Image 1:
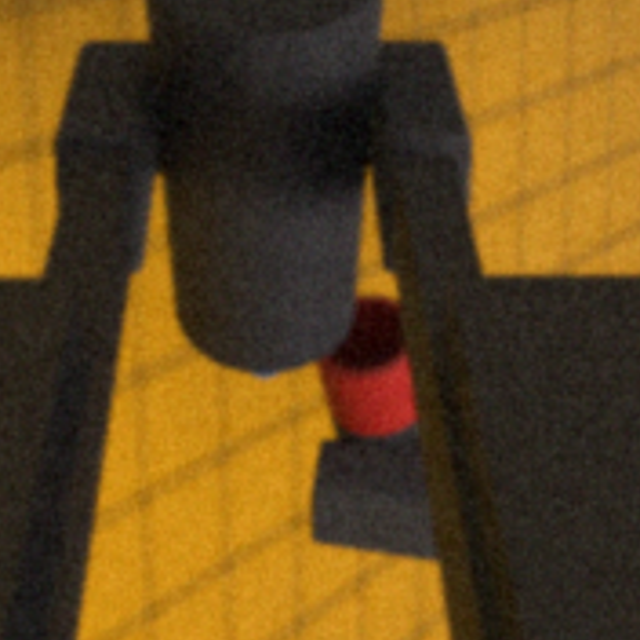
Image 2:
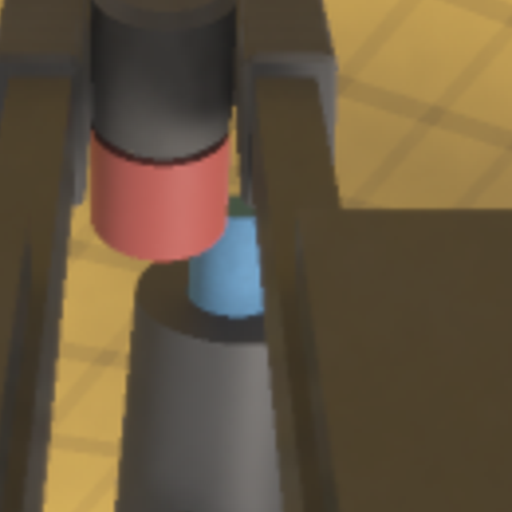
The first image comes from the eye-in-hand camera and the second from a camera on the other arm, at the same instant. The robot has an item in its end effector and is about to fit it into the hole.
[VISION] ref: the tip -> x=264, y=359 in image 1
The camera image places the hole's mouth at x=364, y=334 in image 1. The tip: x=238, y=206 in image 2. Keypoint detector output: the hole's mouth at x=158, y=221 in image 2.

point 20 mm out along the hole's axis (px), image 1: x=333, y=207
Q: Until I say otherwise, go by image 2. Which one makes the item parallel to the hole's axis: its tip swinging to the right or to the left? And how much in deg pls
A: 2° left
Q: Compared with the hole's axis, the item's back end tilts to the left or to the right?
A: left
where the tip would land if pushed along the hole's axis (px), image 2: x=240, y=163
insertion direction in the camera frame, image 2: [0.02, -0.84, -0.55]
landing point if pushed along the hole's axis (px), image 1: x=273, y=388
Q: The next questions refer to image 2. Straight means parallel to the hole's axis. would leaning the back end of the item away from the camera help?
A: yes
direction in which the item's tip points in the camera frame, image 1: [0.00, 0.69, 0.72]
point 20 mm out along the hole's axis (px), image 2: x=153, y=394
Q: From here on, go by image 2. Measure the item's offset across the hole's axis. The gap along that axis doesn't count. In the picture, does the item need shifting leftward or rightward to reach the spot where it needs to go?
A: It needs shifting leftward.
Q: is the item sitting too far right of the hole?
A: yes
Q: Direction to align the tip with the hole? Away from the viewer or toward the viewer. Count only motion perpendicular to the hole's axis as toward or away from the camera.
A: toward
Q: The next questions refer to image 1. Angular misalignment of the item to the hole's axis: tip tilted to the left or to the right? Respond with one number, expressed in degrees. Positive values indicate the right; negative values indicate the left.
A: -11
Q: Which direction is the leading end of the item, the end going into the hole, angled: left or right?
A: left
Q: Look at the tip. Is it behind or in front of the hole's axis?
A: in front
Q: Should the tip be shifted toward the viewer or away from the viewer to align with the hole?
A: away
